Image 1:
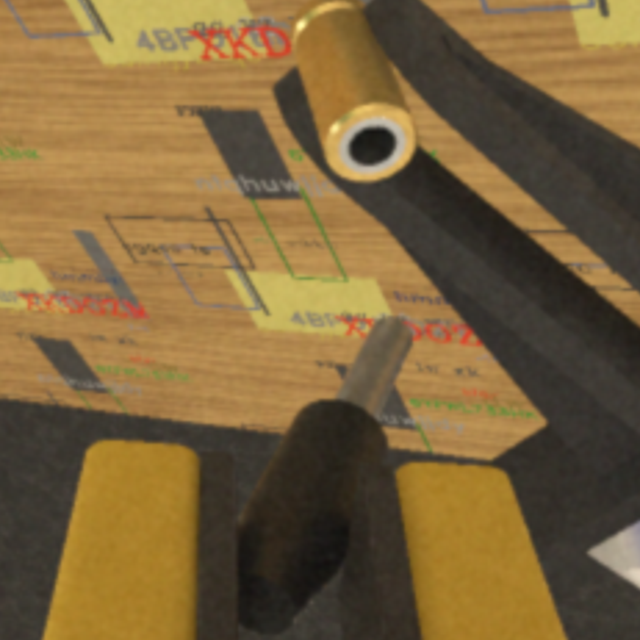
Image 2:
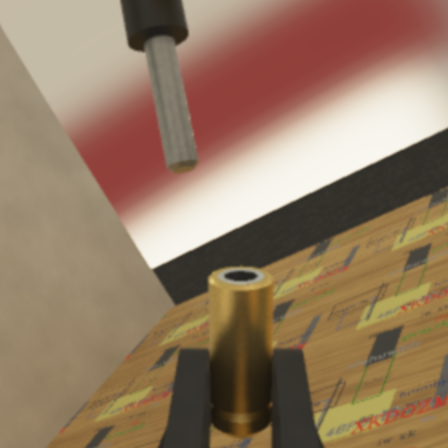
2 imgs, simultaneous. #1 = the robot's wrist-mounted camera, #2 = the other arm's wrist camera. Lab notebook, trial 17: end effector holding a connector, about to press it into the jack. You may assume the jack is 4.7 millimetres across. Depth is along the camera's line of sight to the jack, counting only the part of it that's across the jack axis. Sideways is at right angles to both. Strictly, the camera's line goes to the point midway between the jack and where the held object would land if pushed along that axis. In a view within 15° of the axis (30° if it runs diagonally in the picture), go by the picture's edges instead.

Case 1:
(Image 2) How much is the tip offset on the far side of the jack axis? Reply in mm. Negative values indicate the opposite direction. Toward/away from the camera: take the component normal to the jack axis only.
-6.3
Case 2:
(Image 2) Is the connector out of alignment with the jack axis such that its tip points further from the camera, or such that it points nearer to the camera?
Nearer
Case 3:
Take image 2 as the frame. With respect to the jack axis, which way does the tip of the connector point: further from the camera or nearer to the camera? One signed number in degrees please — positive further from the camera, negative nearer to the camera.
-26
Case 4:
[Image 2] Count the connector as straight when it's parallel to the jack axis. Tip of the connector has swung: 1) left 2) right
2
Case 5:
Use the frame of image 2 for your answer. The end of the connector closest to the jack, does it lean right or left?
It leans right.
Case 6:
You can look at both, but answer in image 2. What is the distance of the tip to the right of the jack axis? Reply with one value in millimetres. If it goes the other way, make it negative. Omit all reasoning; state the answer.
-7.2
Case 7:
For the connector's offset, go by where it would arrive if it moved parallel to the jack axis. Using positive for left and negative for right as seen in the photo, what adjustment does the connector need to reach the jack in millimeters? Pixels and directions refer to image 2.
-7.2 mm
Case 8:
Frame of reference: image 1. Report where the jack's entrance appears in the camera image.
(372, 145)
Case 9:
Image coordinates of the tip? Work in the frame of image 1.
(392, 333)
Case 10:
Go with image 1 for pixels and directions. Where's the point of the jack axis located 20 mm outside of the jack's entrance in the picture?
(419, 278)
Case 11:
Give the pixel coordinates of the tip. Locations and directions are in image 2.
(183, 169)
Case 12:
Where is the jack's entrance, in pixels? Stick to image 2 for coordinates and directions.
(241, 276)
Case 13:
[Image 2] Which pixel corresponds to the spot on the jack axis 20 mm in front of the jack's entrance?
(241, 130)
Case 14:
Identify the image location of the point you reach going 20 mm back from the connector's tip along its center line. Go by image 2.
(155, 25)
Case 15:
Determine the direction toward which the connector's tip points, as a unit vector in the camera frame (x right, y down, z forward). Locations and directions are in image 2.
[0.20, 0.97, -0.12]
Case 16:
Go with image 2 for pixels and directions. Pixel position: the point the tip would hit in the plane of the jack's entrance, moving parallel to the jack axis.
(186, 293)
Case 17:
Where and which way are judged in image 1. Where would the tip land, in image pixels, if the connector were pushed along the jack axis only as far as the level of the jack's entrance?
(358, 226)
